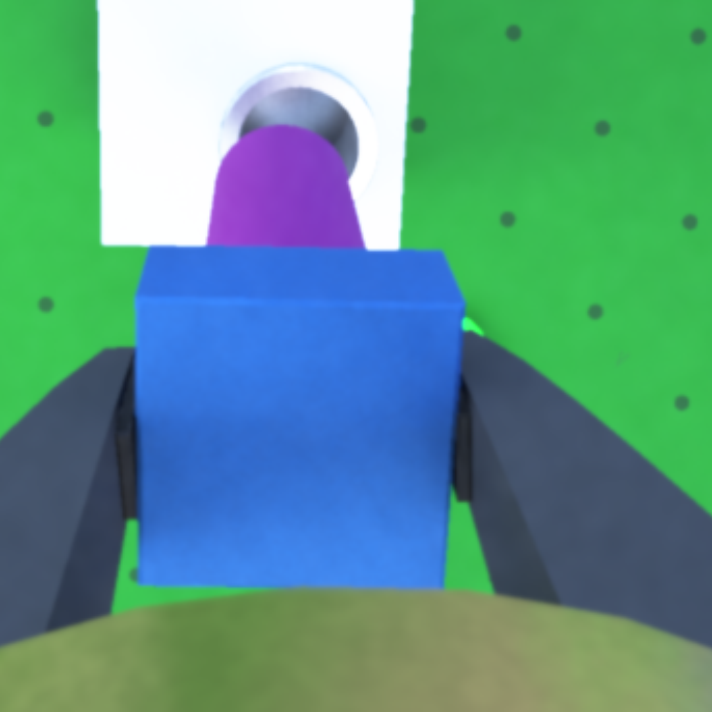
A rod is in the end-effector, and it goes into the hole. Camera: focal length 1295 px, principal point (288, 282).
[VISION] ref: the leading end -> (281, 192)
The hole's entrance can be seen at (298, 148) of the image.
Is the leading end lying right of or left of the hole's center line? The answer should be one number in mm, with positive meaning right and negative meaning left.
-4
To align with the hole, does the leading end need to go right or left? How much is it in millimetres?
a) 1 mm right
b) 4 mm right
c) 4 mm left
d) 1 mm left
b
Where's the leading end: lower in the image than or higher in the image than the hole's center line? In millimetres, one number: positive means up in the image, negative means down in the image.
0
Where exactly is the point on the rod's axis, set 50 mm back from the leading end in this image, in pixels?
(287, 292)
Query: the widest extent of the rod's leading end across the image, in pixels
137 px
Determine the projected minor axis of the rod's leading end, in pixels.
131 px
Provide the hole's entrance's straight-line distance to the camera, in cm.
24.2 cm
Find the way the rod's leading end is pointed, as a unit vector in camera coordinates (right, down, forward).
[-0.02, -0.32, 0.95]
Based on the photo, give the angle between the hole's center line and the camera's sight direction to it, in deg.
12.6°
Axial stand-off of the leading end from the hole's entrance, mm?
Hard to tell from nearly end-on: probably 20 to 46 mm. A side view would help.
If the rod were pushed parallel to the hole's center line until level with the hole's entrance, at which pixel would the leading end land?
(279, 149)
